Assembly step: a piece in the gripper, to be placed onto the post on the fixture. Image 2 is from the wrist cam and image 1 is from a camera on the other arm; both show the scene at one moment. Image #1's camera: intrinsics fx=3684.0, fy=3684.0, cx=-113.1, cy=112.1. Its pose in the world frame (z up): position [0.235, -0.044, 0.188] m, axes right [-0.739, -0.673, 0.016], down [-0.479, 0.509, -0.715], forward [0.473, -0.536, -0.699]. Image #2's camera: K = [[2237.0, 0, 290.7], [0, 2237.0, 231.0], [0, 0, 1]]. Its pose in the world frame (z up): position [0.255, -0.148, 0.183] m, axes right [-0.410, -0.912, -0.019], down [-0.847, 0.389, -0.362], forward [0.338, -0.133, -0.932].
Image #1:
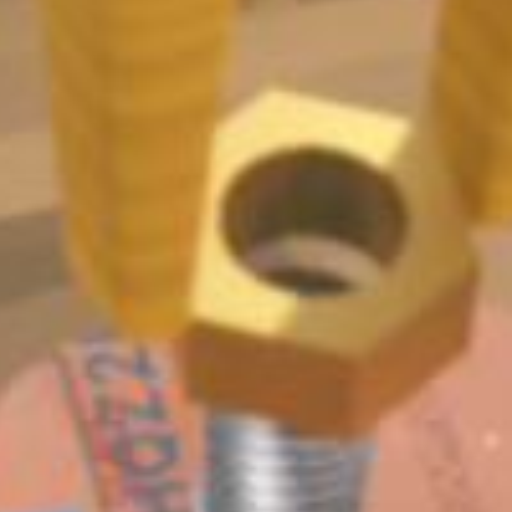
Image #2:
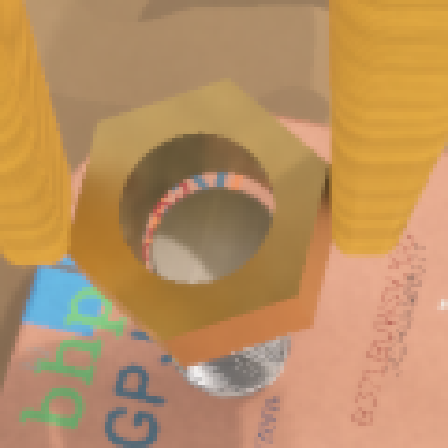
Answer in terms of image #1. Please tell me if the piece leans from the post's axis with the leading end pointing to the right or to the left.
right
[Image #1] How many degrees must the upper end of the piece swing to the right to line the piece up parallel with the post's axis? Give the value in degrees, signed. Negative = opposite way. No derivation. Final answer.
2.5
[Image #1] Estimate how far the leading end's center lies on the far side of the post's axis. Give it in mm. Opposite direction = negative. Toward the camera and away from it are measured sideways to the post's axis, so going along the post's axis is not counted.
0
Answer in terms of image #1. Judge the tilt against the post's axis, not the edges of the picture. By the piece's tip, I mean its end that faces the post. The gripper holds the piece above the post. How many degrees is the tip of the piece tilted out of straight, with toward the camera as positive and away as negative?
-7.2°
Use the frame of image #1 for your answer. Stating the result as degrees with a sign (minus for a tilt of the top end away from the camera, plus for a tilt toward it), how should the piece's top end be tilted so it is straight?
-7.2°
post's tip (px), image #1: (303, 326)
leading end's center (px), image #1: (306, 312)
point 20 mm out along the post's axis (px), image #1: (340, 67)
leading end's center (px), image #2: (216, 243)
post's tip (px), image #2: (217, 248)
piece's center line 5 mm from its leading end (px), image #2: (204, 222)
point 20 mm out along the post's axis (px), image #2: (201, 133)
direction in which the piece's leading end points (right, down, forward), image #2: [0.13, 0.28, 0.95]
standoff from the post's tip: 1 mm
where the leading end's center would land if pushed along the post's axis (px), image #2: (217, 249)
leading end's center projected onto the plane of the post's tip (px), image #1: (304, 327)
